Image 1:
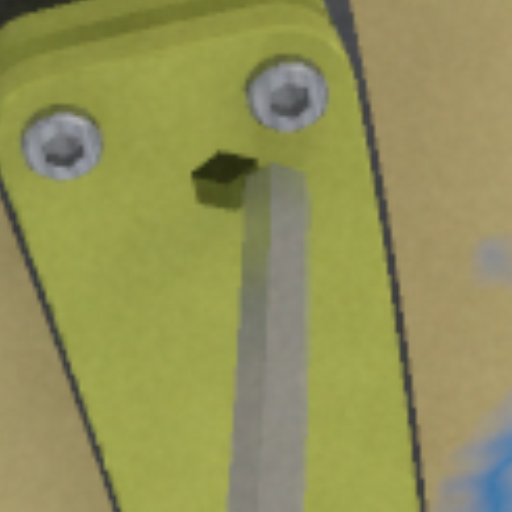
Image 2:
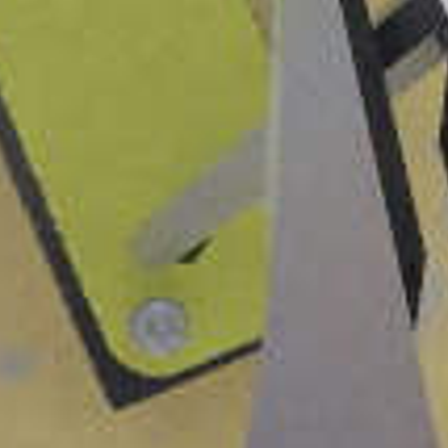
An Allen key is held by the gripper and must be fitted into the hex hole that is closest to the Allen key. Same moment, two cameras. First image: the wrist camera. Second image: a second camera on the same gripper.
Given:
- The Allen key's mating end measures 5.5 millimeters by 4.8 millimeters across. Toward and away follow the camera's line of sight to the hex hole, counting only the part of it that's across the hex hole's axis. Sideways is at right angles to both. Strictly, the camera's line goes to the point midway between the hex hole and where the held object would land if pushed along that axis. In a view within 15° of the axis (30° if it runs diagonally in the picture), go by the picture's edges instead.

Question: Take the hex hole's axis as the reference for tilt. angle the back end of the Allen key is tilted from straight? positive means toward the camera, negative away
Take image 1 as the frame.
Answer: -4°
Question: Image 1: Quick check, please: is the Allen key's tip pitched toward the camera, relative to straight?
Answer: Yes
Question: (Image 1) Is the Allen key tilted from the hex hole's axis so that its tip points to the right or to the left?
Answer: Right
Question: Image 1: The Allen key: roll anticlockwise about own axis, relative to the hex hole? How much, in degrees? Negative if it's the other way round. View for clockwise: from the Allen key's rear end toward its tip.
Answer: 1
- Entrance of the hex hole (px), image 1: [227, 181]
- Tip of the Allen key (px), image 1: [278, 184]
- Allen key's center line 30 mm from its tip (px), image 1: [267, 484]
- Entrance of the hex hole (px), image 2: [181, 237]
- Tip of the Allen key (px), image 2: [149, 248]
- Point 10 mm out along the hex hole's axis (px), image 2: [191, 233]
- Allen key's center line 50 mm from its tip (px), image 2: [300, 127]
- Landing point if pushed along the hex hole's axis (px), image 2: [148, 248]
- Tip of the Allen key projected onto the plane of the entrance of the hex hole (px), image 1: [275, 174]
